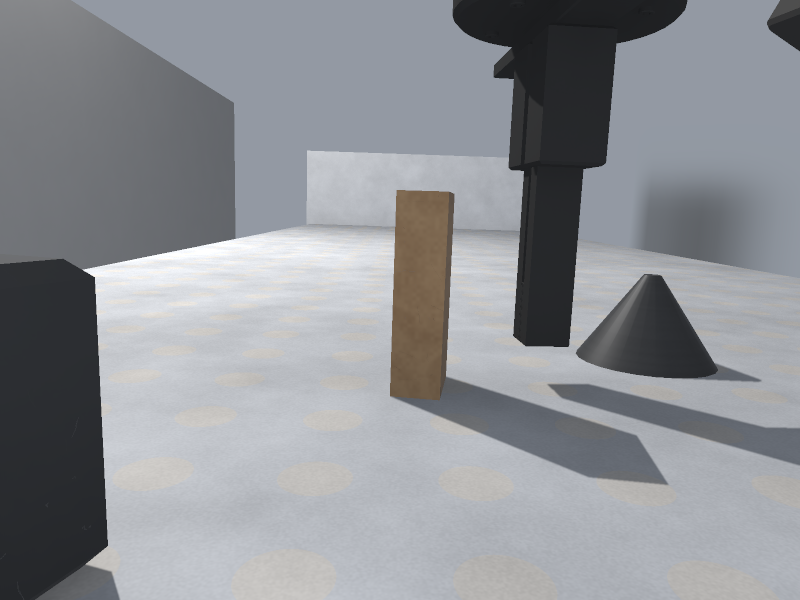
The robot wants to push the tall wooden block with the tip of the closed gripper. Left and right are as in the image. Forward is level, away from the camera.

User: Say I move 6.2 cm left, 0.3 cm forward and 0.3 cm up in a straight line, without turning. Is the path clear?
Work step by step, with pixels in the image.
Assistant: Path of the gripper's tip: (540, 341) to (372, 327)
Height above the table: 1.5 cm to 1.7 cm
After 2.5 cm, a finger hits the tall wooden block at (453, 193).
Answer: No
